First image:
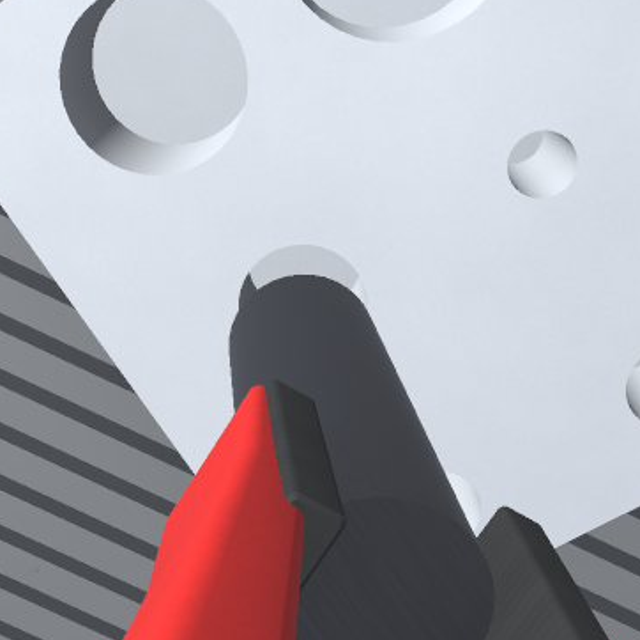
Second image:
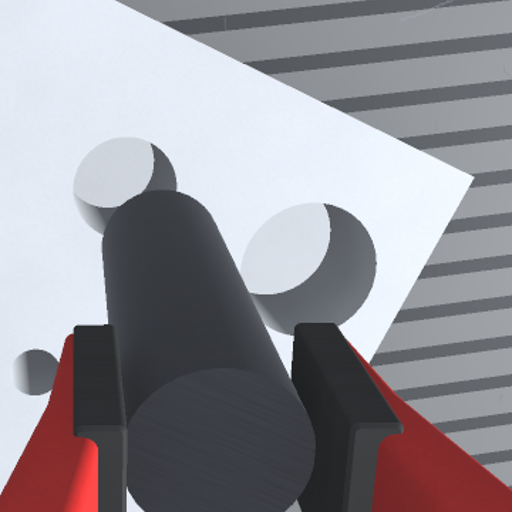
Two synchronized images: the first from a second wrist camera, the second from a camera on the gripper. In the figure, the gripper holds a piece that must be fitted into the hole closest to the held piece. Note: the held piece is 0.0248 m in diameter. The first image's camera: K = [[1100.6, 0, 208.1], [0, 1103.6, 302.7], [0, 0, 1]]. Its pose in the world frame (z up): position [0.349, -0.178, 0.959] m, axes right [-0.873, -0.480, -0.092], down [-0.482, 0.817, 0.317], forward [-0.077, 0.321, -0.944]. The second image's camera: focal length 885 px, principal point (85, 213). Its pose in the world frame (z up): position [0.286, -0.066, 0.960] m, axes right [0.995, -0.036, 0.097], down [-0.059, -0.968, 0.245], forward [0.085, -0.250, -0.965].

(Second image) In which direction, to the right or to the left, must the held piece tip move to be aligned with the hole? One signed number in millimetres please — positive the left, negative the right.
2.5
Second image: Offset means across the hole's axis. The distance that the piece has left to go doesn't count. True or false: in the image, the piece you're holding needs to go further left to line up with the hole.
True
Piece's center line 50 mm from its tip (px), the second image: (190, 355)
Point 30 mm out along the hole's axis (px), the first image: (300, 361)
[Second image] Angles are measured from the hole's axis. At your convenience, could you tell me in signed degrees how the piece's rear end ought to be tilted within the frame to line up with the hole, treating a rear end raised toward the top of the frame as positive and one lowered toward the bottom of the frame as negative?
+4°
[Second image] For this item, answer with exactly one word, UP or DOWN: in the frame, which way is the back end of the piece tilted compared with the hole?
DOWN
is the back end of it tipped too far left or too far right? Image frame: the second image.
left
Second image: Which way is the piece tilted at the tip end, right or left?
Right
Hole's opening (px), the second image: (125, 188)
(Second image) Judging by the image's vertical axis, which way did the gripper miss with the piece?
Down
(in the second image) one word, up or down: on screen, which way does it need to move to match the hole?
up
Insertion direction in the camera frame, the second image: [-0.10, -0.25, 0.96]
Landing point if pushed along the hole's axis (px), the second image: (135, 206)
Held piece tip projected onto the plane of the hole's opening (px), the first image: (304, 282)
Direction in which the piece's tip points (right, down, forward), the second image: [-0.01, -0.31, 0.95]
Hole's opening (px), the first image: (302, 306)
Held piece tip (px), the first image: (302, 344)
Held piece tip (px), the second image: (160, 246)
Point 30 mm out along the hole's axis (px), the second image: (144, 219)
